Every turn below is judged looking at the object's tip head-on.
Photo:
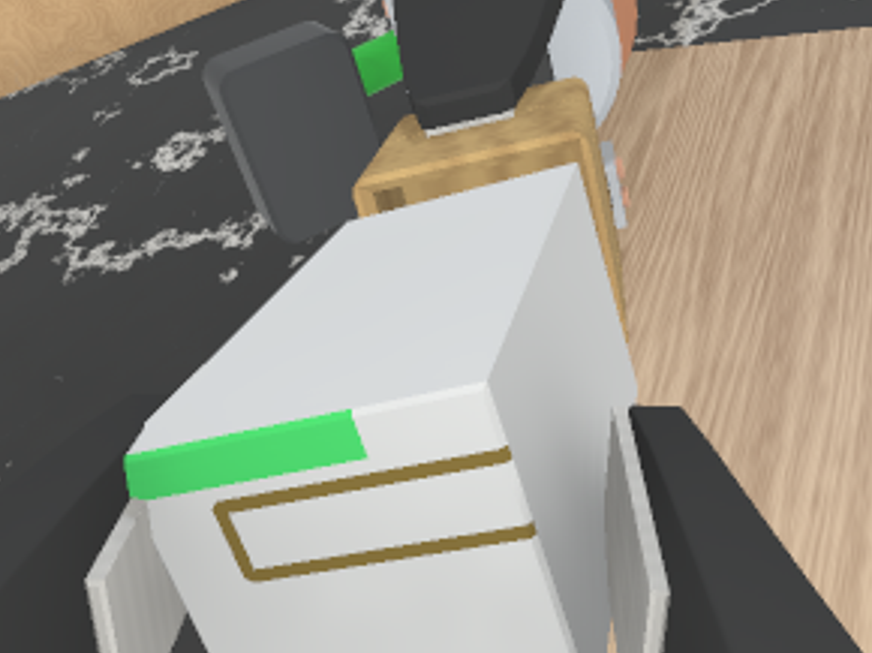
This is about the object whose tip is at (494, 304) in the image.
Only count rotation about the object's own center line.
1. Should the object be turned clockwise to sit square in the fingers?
No
